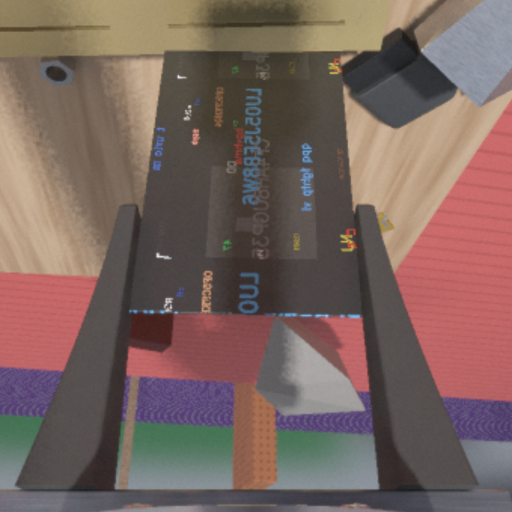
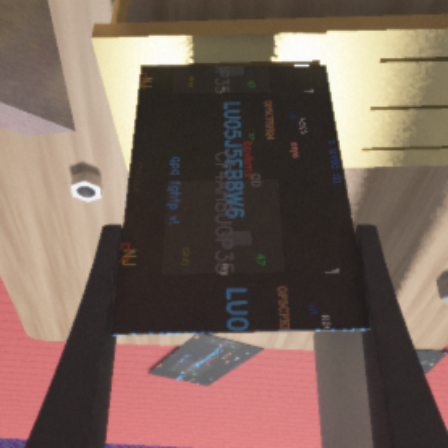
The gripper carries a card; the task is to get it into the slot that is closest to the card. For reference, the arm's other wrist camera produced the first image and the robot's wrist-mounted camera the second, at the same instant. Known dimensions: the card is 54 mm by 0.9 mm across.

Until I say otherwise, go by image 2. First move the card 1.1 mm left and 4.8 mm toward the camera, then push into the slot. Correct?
No. That move goes the wrong way. Move the card 1.1 mm left and 4.8 mm away from the camera. Then slide it straight in.
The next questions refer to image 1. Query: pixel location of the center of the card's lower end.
(252, 52)
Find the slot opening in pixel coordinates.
(256, 24)
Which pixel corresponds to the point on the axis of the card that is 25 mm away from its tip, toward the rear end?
(250, 114)
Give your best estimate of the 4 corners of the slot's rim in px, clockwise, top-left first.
(169, 24), (343, 20), (343, 25), (170, 28)
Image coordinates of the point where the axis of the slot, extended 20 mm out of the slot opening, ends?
(256, 69)
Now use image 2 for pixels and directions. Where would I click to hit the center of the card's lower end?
(233, 67)
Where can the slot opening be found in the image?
(229, 64)
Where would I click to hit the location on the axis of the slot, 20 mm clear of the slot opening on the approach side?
(229, 111)
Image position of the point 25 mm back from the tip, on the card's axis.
(235, 127)
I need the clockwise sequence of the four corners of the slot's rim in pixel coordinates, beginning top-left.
(141, 64), (318, 60), (317, 64), (142, 69)
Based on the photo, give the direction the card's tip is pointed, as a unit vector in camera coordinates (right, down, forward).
[-0.02, -0.82, 0.58]
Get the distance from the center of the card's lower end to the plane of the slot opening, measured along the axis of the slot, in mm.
6.9
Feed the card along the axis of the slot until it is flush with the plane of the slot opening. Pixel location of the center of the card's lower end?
(233, 51)
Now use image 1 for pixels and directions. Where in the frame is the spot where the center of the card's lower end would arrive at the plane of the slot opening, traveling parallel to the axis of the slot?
(252, 37)
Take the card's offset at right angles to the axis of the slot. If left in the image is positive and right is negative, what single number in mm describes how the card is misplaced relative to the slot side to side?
+1.2 mm
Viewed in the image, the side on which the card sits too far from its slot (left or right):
Left
